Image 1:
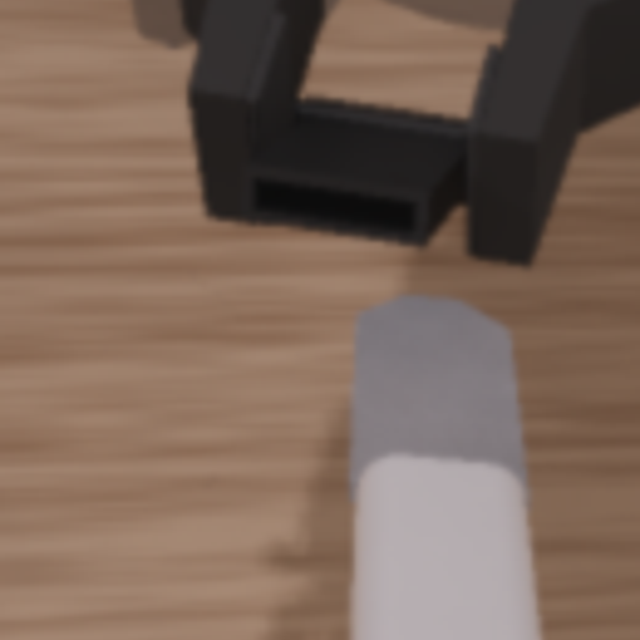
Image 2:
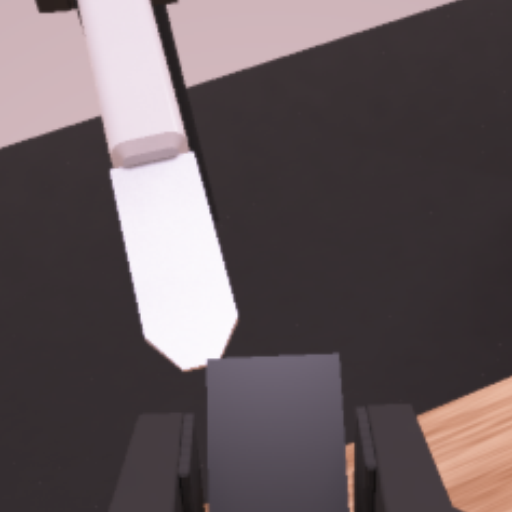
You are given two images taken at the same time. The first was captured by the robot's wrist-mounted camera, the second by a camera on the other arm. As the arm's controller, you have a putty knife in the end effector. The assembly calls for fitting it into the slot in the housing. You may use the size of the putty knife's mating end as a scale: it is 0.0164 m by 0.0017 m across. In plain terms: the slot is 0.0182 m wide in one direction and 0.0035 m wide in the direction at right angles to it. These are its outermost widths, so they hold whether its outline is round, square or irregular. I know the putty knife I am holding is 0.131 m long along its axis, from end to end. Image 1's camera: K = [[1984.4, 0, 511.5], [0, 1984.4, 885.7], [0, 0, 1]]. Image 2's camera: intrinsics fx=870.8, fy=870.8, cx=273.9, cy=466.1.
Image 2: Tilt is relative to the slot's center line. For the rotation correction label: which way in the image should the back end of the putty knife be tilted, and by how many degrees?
Right, 11°
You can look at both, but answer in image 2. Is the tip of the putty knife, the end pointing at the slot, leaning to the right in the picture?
Yes
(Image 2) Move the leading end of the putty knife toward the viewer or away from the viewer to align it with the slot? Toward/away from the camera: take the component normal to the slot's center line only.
toward
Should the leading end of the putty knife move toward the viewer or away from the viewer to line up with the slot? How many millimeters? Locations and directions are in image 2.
toward, 8.2 mm
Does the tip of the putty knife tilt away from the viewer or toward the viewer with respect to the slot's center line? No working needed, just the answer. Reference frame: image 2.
toward
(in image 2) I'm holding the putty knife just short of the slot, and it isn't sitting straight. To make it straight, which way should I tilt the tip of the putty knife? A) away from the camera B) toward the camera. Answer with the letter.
A
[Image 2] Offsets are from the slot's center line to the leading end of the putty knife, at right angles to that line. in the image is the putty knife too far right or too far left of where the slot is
too far left
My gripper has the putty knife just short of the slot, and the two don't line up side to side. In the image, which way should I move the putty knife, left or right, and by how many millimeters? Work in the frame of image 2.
Right, 11.9 mm
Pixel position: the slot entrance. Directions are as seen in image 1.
(334, 206)
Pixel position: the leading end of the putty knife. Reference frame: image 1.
(431, 300)
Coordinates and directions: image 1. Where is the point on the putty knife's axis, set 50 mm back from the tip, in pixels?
(439, 514)
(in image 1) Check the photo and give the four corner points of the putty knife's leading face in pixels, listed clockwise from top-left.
(404, 294), (458, 299), (458, 307), (403, 301)
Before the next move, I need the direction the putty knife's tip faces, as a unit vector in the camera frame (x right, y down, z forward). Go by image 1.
[-0.05, -0.62, 0.78]
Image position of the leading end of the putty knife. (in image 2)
(201, 366)
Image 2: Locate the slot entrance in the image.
(273, 364)
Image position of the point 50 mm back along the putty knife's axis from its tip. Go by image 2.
(150, 154)
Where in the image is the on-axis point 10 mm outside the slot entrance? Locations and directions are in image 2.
(270, 309)
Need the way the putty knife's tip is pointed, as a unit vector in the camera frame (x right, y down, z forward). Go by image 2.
[0.23, 0.88, -0.42]
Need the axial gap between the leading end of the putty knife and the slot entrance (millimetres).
3.7 mm
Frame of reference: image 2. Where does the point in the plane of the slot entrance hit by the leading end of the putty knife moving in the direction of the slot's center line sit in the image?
(201, 386)
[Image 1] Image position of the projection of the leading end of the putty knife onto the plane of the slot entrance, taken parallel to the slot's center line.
(437, 292)
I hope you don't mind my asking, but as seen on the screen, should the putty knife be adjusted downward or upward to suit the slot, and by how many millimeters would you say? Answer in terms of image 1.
Upward, 9.0 mm
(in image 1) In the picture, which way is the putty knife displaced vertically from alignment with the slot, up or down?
Down
